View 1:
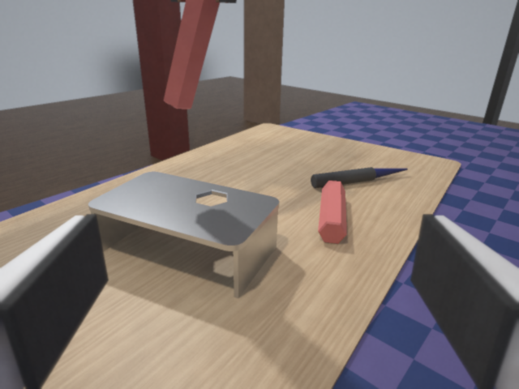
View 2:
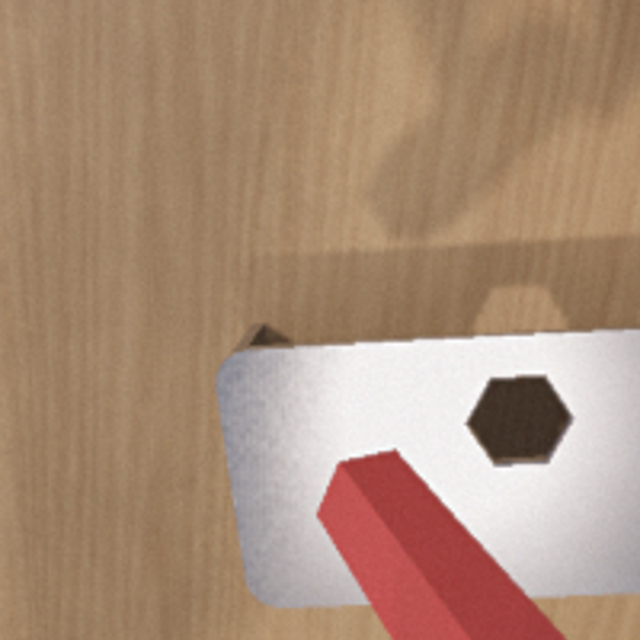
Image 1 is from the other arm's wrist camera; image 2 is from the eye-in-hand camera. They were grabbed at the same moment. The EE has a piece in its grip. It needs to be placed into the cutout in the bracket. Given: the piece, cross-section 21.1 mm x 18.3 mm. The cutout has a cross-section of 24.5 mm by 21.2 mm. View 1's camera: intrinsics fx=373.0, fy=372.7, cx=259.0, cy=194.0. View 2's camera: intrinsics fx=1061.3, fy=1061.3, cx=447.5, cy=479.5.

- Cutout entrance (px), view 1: (211, 197)
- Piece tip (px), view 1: (177, 102)
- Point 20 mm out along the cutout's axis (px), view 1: (210, 170)
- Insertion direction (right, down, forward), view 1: [-0.02, 0.90, 0.44]
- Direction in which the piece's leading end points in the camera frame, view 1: [-0.34, 0.75, 0.56]
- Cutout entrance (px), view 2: (519, 421)
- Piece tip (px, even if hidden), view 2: (371, 498)
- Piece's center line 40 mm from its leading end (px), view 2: (450, 604)
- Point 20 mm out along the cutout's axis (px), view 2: (523, 453)
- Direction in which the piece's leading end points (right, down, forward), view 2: [-0.35, -0.37, 0.86]
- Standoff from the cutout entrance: 60.6 mm
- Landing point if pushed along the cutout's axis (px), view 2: (393, 390)
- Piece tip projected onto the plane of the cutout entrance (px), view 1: (184, 184)
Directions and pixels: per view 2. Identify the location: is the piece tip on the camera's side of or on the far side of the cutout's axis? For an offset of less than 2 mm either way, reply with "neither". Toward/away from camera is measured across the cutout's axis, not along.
Camera's side
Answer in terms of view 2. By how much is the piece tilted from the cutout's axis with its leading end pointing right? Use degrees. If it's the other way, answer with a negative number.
-22
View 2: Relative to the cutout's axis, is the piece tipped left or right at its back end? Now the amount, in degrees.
Right, 22°
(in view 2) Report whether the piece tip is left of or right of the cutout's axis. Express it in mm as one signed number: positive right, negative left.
-29.4
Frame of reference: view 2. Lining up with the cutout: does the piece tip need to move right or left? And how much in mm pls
Right, 29.4 mm
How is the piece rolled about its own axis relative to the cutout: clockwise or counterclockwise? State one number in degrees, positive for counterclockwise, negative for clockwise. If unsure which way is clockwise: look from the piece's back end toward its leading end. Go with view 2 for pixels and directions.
1
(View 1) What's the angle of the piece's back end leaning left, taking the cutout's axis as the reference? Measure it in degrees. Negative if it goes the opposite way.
-17
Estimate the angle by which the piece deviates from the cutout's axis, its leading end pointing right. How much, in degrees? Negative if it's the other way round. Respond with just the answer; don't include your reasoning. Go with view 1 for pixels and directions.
-17
